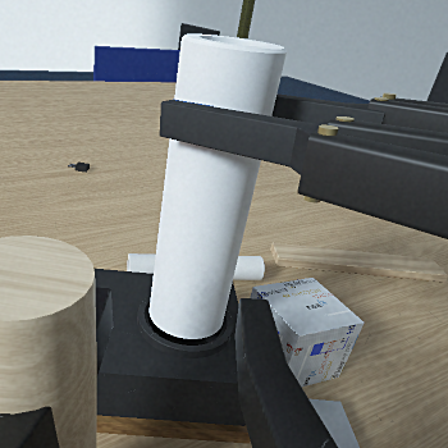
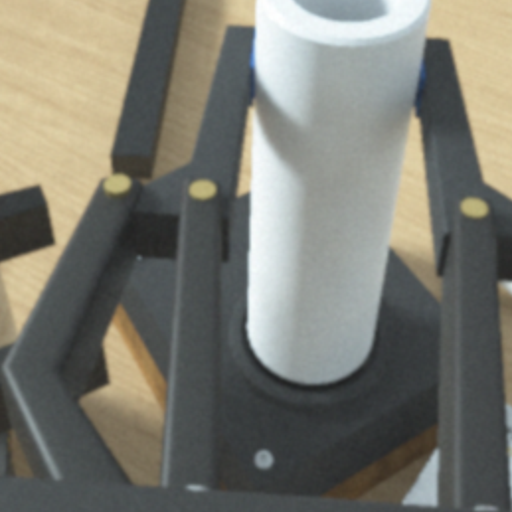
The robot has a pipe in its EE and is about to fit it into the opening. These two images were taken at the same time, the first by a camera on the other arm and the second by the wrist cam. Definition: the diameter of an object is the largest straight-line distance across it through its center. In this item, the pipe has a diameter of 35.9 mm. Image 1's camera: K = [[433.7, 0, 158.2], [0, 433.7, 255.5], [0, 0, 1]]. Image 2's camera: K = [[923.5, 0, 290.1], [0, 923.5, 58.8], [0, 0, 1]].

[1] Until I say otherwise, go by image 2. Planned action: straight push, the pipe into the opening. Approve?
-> Yes. It's lined up and straight, so guide it straight in.
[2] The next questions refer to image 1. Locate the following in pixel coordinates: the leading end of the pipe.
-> [186, 313]
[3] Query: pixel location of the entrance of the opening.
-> [185, 316]
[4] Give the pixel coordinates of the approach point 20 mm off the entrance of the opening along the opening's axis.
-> [191, 282]
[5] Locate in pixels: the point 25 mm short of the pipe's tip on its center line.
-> [193, 270]
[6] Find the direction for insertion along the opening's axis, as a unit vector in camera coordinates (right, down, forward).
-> [-0.10, 0.85, 0.52]
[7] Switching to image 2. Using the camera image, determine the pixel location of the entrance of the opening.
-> [310, 330]
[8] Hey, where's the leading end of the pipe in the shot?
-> [310, 327]
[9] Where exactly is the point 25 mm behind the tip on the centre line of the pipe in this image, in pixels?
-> [316, 272]
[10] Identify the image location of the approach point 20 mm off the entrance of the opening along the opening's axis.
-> [314, 288]
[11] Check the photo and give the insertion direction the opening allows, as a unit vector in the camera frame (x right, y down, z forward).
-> [-0.04, 0.77, 0.63]
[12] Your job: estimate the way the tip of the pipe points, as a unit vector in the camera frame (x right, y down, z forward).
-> [-0.05, 0.77, 0.63]
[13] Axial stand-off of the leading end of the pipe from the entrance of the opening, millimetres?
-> 2 mm
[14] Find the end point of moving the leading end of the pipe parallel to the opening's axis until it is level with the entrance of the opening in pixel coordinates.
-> [310, 330]
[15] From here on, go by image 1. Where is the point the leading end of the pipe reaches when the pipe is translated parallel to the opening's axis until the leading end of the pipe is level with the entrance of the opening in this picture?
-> [185, 316]
